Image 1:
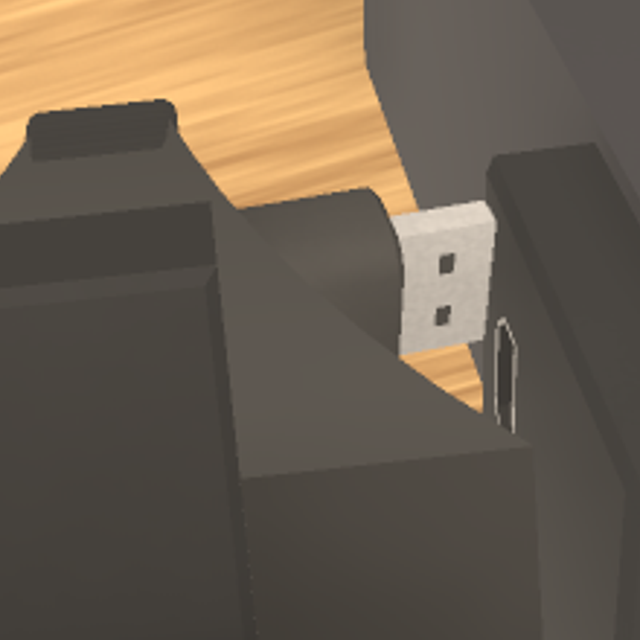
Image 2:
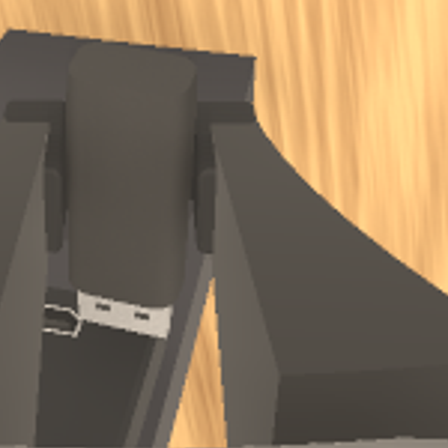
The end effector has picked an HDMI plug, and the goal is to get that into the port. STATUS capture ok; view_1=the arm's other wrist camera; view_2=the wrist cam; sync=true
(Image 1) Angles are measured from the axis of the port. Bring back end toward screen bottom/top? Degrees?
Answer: Toward screen top, 3°

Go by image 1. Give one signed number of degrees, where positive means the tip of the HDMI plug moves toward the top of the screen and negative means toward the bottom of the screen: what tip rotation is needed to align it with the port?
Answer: -3

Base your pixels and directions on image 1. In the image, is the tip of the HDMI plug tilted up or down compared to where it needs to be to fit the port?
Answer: up

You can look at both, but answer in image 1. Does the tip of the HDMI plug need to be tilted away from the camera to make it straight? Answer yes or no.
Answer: no

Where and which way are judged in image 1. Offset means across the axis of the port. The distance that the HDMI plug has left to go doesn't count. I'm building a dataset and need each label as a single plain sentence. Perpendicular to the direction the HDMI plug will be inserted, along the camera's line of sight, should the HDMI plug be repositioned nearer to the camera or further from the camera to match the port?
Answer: It should be repositioned further from the camera.

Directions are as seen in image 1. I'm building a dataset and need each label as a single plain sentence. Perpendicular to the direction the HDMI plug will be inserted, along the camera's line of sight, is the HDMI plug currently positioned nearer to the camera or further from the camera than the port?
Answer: It is positioned nearer to the camera.

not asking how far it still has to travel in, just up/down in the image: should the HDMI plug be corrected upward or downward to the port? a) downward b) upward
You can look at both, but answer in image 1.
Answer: a
